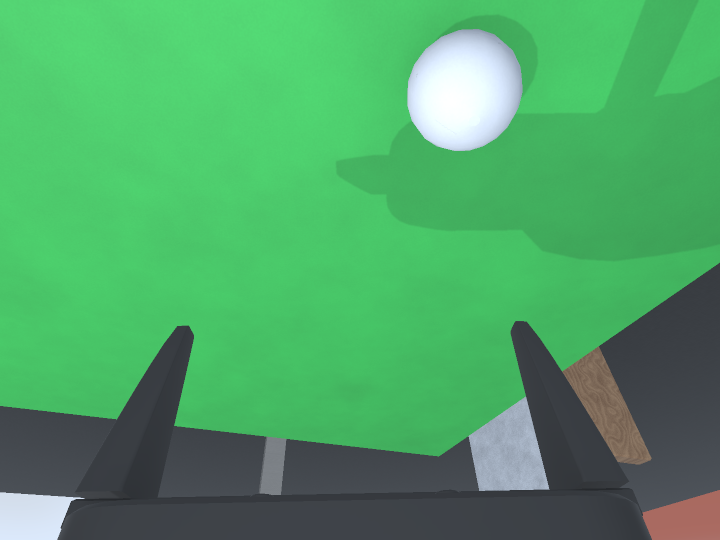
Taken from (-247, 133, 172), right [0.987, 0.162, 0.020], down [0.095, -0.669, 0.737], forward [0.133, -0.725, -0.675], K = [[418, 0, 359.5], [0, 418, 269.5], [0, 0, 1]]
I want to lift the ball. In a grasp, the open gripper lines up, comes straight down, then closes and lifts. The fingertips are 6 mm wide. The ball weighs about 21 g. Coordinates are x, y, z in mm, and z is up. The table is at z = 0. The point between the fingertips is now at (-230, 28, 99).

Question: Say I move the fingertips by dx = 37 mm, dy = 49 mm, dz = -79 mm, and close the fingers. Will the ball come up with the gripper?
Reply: Yes
